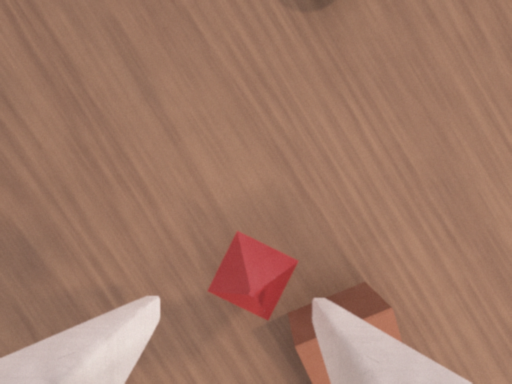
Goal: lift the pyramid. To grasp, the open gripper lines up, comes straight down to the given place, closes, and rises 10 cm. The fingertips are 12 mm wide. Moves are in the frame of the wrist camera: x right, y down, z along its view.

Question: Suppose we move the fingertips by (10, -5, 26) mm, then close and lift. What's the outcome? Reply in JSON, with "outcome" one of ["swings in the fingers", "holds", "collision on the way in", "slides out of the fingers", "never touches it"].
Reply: {"outcome": "never touches it"}

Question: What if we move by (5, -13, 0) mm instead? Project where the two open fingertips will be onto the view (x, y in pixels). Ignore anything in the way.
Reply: (170, 280) and (323, 282)

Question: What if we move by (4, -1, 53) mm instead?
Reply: (193, 273) and (302, 275)

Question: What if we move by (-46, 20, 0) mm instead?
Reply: (63, 349) and (215, 351)

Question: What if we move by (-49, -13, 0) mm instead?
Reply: (56, 281) and (208, 283)

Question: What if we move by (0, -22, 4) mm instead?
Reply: (163, 260) and (310, 261)

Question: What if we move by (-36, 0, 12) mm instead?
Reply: (98, 298) and (238, 299)

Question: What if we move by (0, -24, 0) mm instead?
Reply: (159, 258) and (312, 260)

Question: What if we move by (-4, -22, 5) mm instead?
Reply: (154, 258) and (301, 260)
